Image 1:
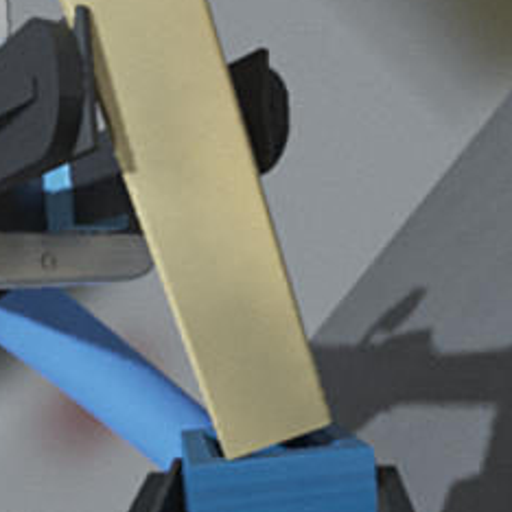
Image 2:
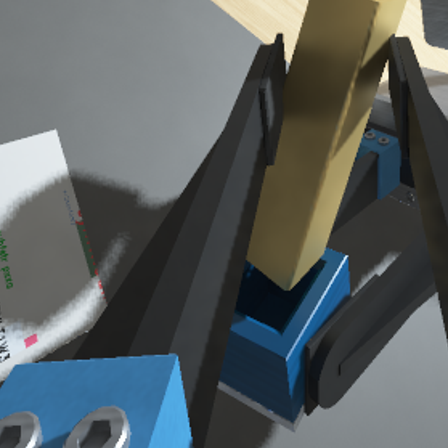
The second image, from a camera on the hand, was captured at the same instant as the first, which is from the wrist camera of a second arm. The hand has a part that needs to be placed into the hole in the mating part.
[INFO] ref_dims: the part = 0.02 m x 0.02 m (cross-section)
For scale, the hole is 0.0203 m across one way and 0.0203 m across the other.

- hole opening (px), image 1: (267, 437)
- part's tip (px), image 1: (271, 419)
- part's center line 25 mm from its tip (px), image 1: (231, 298)
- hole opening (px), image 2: (270, 280)
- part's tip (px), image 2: (280, 250)
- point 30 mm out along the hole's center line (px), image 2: (259, 192)
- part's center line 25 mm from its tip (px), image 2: (303, 177)
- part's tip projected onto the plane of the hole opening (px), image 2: (282, 263)
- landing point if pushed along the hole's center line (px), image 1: (272, 444)
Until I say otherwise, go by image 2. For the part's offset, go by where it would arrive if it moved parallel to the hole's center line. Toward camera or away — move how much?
4.6 mm toward the camera.
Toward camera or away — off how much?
4.6 mm away from the camera.
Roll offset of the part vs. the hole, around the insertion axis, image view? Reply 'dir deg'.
cw 3
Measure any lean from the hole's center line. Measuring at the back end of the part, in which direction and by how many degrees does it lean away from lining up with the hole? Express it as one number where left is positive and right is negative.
-20°
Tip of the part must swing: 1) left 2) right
2
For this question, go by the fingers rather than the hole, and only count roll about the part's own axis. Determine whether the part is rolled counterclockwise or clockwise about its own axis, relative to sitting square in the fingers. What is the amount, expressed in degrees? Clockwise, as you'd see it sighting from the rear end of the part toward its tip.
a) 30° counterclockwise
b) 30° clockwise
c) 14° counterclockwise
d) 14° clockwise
b
